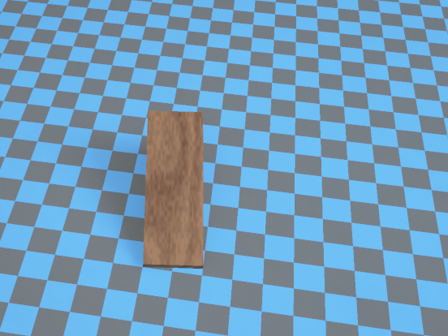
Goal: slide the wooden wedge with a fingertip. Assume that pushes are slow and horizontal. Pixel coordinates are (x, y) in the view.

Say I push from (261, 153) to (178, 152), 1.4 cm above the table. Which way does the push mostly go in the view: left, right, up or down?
left

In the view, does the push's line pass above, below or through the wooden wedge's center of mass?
Above it

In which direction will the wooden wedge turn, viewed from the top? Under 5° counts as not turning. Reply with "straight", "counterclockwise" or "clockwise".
counterclockwise
